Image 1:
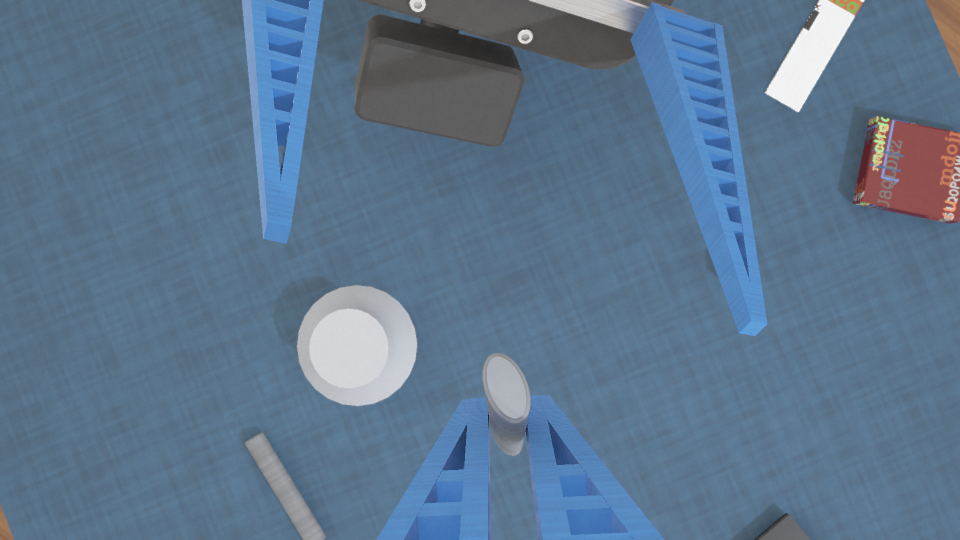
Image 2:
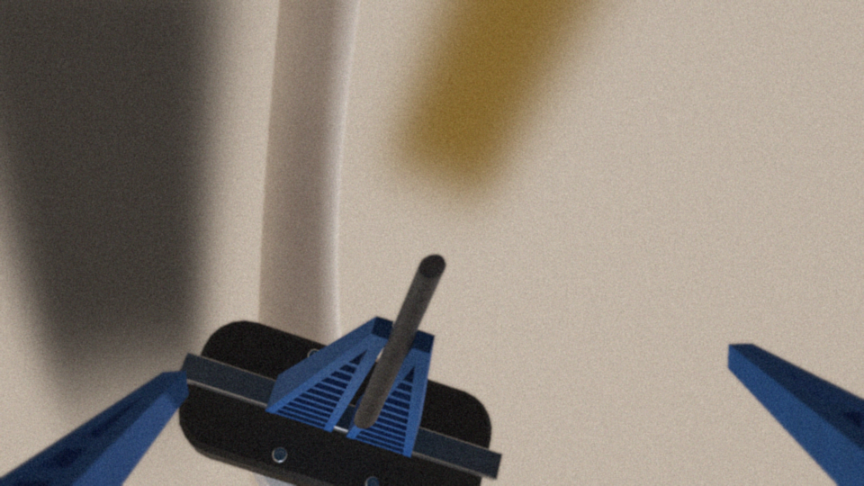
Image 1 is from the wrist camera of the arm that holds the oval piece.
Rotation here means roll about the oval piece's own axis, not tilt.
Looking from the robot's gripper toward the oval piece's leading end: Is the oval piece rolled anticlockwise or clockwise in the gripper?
Anticlockwise
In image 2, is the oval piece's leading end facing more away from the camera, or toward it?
Toward
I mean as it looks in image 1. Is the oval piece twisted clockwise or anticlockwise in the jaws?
Anticlockwise
